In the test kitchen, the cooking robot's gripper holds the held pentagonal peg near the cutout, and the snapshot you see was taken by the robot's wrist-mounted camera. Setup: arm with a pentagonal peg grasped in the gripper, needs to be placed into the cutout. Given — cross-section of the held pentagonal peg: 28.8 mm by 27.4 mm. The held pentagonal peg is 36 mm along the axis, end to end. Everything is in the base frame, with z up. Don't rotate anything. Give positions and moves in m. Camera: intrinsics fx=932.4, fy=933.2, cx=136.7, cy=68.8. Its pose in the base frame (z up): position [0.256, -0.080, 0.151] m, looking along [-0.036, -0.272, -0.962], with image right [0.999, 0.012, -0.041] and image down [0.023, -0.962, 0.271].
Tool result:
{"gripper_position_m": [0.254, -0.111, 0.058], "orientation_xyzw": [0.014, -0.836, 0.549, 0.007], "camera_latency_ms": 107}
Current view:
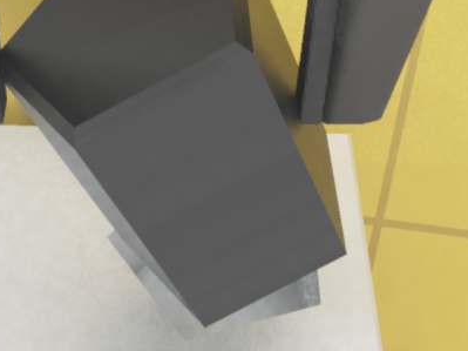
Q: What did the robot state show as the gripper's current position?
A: [0.254, -0.111, 0.058]
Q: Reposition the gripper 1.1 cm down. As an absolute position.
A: [0.254, -0.111, 0.047]
